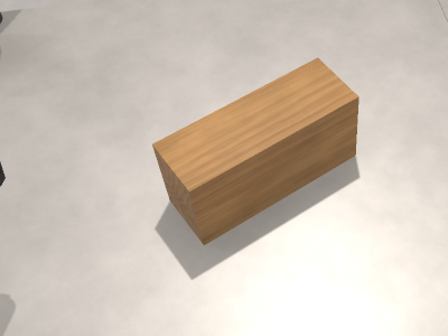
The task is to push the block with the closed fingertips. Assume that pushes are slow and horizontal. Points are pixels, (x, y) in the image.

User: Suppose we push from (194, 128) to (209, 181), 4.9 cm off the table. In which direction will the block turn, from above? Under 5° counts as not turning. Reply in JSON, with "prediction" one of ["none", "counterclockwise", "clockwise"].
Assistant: {"prediction": "counterclockwise"}
